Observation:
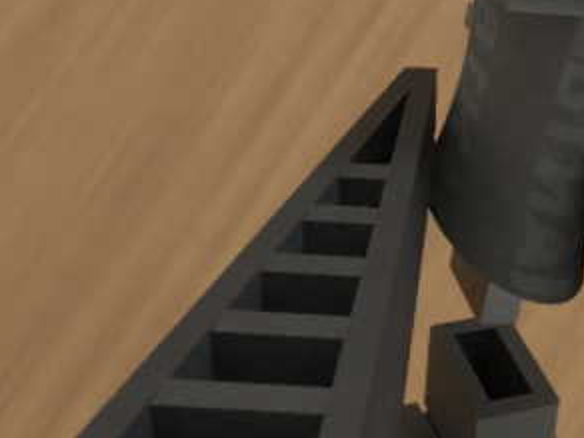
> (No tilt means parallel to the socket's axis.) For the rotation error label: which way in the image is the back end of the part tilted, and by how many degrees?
Right, 7°

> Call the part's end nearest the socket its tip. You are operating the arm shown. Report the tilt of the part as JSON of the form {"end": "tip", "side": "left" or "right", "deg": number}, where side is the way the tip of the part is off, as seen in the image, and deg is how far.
{"end": "tip", "side": "left", "deg": 7}

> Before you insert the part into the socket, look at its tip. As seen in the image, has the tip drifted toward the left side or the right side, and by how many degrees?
The left side, 7 degrees

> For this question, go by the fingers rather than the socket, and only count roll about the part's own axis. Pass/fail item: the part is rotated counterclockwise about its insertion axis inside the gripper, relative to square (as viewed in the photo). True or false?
True

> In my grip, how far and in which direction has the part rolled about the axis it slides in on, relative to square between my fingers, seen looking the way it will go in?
21° counterclockwise

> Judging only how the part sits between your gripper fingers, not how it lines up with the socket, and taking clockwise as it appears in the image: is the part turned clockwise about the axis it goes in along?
No

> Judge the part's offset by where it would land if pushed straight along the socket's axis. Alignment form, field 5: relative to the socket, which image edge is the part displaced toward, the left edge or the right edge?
Left edge

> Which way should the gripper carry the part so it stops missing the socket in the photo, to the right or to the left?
It should carry it to the right.

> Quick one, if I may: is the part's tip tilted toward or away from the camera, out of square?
Toward

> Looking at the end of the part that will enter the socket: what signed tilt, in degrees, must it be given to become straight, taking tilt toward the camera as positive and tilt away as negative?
-3°

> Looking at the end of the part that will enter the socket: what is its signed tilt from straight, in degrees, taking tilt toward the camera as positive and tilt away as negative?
3°
